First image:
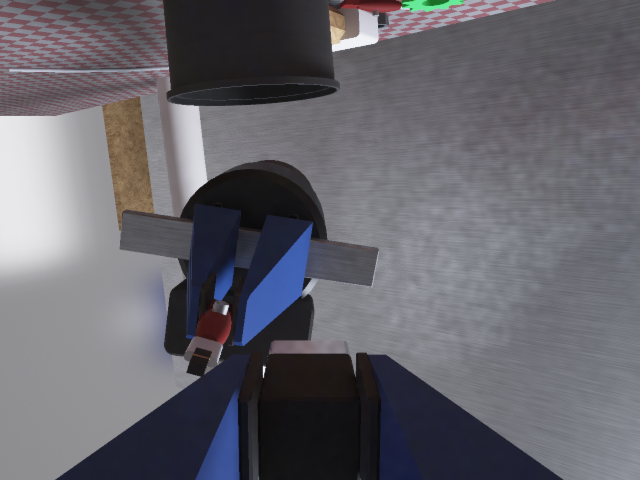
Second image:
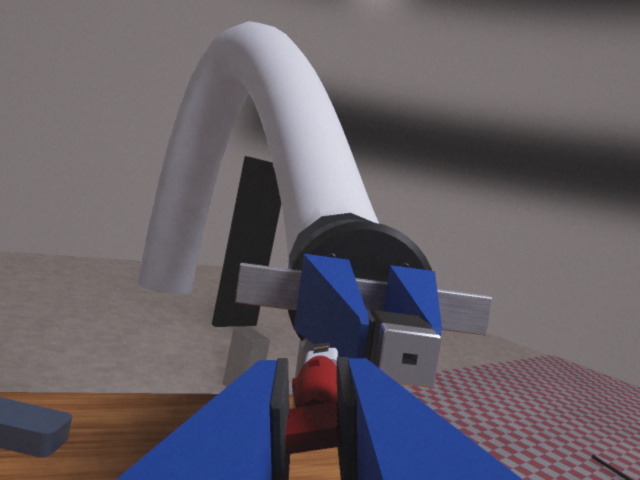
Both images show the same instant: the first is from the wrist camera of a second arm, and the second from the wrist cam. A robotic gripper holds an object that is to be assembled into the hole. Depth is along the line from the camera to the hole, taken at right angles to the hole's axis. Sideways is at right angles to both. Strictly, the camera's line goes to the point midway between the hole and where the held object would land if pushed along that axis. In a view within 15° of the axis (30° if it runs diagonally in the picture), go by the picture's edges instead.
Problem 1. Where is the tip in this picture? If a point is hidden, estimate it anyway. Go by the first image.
(196, 369)
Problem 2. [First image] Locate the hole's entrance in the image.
(309, 374)
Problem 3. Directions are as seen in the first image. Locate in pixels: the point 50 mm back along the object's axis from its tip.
(221, 309)
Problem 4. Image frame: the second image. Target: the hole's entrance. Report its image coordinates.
(409, 359)
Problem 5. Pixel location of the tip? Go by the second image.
(322, 348)
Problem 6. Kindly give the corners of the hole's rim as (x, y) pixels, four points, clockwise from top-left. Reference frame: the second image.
(403, 352), (417, 354), (416, 365), (401, 363)
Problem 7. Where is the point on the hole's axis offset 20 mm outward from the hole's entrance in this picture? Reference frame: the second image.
(429, 387)
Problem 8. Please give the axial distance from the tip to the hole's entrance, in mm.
4.9 mm
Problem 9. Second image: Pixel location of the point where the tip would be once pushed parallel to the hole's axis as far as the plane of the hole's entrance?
(321, 343)
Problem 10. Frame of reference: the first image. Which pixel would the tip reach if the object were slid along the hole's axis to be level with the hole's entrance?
(190, 379)
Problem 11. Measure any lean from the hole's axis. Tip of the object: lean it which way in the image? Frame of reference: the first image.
Left
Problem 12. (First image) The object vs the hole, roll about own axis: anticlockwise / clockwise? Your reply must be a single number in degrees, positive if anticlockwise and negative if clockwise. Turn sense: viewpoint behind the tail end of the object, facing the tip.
17.4
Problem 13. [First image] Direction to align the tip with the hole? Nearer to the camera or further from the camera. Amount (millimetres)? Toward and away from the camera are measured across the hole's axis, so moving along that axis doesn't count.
Nearer, 7.4 mm
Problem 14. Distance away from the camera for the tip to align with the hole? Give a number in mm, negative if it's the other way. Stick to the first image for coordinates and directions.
-7.4
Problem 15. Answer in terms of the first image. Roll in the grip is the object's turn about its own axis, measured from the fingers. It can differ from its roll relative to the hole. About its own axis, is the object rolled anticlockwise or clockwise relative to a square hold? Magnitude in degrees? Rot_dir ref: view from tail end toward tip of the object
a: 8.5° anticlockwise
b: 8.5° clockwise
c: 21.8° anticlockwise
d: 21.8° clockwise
a
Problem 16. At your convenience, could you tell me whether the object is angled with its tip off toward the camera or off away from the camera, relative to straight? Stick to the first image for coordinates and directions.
Toward
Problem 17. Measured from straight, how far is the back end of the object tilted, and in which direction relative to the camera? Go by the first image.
3.8°, away from the camera
